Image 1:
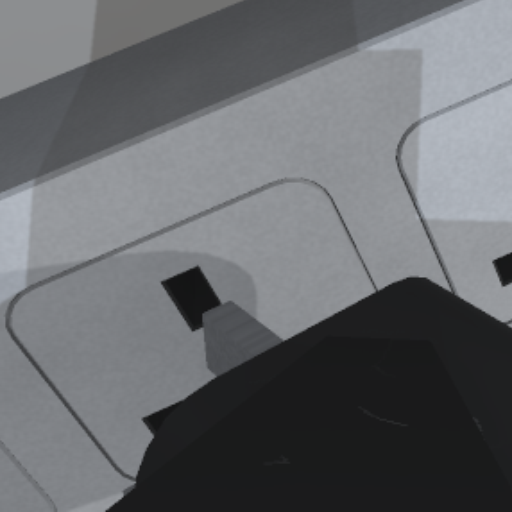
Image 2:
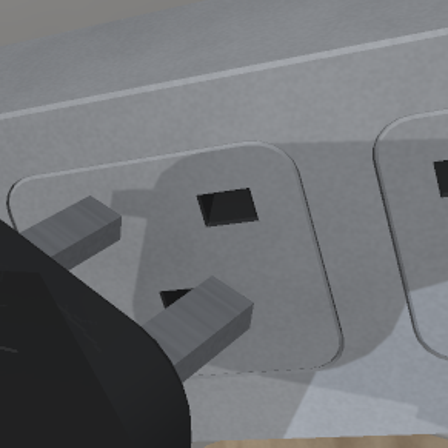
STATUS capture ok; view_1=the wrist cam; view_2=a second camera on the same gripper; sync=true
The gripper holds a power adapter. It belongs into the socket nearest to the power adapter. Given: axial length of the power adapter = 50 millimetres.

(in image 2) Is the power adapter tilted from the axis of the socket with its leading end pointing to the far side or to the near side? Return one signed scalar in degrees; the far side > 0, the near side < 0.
-7
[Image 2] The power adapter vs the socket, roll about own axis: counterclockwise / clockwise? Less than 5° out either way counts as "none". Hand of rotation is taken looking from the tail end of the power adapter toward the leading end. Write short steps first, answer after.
Across its leading end, its midline runs from [89, 258] to [245, 371]
Matched to the socket, that would run from [92, 289] to [243, 335]
So it's rolled about 22° clockwise
Answer: Clockwise
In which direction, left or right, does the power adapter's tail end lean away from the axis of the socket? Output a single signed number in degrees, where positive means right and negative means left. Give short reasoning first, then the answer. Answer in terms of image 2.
Leading end at [160, 310]
10 mm back along its center line: [109, 346]
If it were straight, that would be at [147, 362]
The difference has a component of 41.0 px left
At about 7.95 px/mm, that's 41.0 / 7.95 = 5.2 mm
Its tail end leans asin(5.2 / 10) = 31° that way, so its leading end points right
Answer: -31
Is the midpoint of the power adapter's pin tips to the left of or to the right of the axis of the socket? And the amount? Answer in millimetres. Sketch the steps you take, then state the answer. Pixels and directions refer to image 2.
Leading end at [160, 310], socket at [170, 273]
Gap along the axis ≈ 8.2 mm
Pushed straight in, it lands at [170, 273]
Its miss has a component of 0.1 px right
Scale that way ≈ 6.97 px/mm
Offset = 0.1 / 6.97 = 0.0 mm
Answer: 0.0 mm
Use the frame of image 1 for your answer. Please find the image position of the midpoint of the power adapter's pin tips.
[220, 381]
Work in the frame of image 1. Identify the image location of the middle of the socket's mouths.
[220, 338]
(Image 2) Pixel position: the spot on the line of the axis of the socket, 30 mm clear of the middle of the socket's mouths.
[127, 436]
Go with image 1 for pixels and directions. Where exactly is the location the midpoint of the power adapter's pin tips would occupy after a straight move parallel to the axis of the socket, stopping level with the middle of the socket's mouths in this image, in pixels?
[220, 338]
